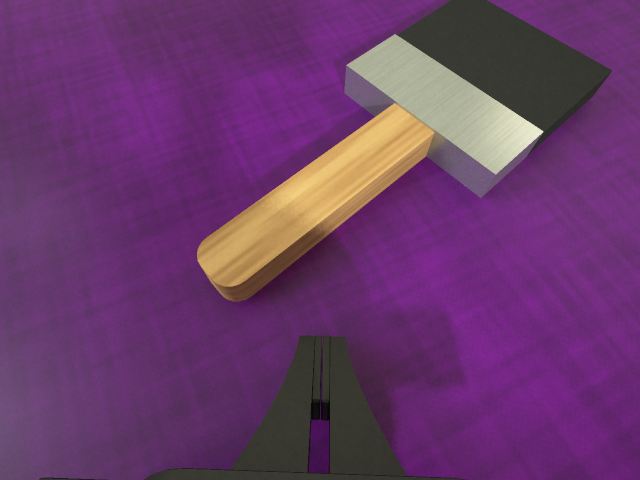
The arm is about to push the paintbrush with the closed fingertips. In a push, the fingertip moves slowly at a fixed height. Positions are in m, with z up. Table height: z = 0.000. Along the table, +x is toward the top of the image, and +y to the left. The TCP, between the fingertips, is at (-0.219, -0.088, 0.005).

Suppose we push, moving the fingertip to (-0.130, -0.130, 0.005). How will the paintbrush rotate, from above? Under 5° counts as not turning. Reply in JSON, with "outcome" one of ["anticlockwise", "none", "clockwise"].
{"outcome": "none"}

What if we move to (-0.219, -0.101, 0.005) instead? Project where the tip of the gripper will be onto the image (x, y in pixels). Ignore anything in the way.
(372, 344)

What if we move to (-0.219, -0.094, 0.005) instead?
(346, 344)

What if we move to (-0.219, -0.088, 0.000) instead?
(322, 348)

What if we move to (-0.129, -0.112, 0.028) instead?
(398, 44)
